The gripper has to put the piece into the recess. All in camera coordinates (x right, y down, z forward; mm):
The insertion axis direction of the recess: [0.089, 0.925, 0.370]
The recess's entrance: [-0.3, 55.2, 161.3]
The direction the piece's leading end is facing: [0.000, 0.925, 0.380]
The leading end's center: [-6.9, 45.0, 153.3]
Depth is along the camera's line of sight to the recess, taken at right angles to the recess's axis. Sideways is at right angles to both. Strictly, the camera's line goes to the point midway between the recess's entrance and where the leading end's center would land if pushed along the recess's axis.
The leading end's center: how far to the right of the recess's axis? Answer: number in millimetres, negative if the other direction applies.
-5.8
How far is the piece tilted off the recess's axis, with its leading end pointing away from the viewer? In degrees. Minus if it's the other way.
+1
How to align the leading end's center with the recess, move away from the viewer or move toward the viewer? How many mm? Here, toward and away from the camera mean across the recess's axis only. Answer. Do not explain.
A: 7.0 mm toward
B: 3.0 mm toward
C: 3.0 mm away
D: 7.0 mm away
C
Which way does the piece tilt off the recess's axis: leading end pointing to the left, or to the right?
left
